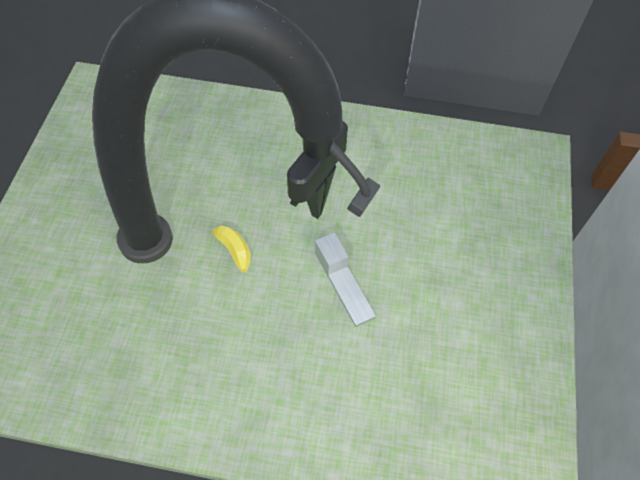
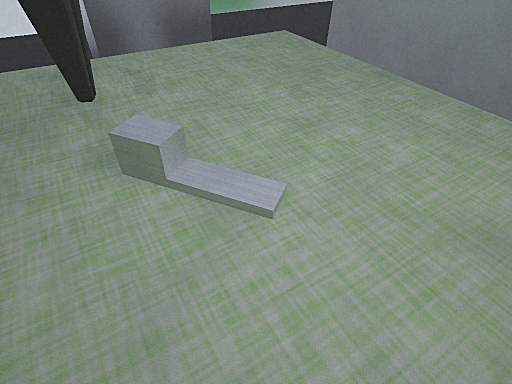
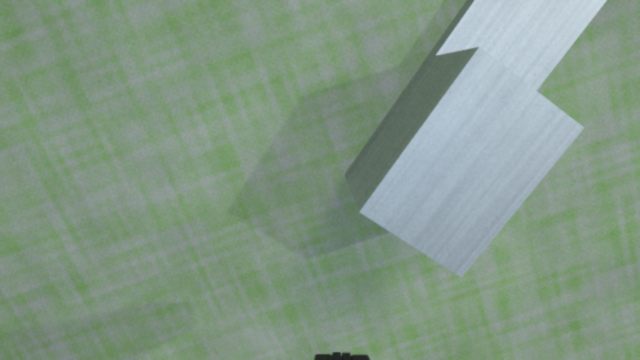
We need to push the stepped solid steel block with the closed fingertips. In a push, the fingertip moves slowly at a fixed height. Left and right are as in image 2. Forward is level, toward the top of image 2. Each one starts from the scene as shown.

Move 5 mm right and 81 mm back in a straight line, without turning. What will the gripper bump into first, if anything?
Nothing

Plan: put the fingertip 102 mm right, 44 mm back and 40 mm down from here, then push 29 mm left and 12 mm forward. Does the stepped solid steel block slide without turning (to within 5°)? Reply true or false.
true

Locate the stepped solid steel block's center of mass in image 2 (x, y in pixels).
[174, 160]

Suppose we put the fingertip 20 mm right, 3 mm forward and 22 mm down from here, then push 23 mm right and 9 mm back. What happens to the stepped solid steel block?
It slides along with almost no turn.

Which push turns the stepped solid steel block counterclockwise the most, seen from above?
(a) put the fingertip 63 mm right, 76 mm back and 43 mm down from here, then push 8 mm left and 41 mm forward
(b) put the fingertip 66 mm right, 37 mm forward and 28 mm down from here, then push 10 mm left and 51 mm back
(b)

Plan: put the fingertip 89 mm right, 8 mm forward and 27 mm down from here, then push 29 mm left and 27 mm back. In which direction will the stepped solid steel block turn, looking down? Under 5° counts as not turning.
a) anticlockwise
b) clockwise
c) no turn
a
